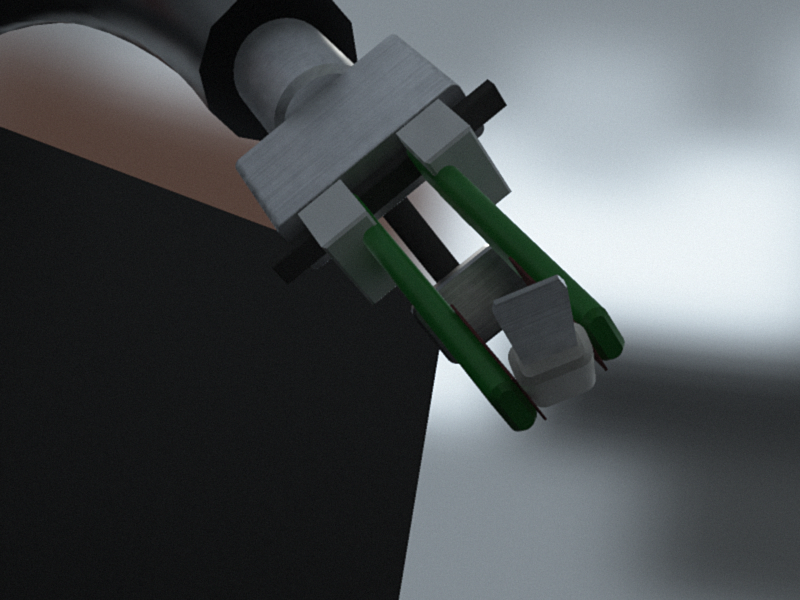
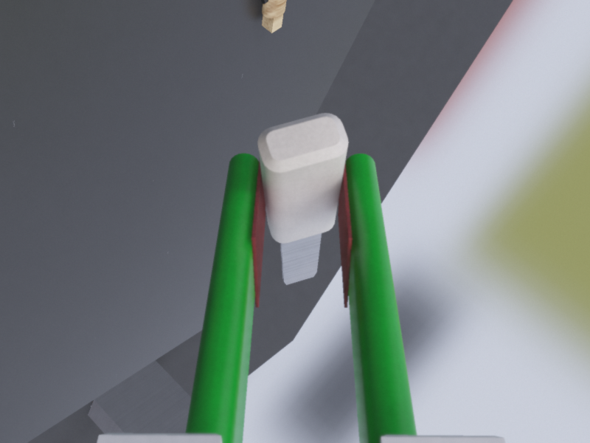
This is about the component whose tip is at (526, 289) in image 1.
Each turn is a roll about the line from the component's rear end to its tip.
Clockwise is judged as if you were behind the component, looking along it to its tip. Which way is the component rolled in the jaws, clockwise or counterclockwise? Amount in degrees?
counterclockwise, 17.4°

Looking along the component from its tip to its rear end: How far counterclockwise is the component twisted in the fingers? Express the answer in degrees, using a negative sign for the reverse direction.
-17.4

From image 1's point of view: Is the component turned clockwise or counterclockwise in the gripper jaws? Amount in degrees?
clockwise, 17.4°

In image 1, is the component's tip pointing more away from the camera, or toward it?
toward
